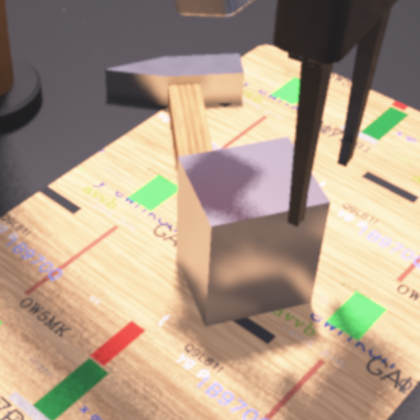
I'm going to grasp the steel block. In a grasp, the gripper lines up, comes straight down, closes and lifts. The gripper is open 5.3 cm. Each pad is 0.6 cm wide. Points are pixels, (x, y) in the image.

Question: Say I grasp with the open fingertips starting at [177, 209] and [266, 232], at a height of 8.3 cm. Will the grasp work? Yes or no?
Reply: No
